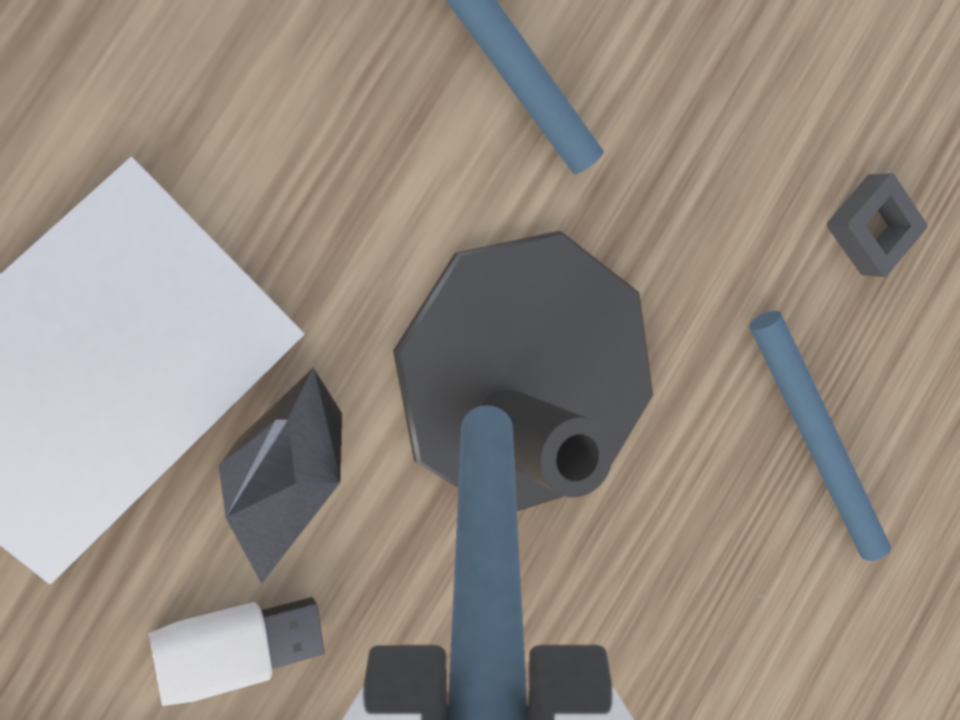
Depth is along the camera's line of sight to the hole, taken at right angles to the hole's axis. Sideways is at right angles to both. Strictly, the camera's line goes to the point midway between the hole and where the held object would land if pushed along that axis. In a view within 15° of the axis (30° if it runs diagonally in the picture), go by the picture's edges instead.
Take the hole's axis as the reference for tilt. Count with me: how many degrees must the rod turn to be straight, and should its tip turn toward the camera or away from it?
13 degrees, toward the camera.
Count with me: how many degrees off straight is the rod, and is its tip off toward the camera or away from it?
13 degrees, away from the camera.
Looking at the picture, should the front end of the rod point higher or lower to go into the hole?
lower
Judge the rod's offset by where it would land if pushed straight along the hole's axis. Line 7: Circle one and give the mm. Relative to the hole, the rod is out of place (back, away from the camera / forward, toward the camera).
Forward, toward the camera, 30.3 mm
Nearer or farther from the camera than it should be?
nearer
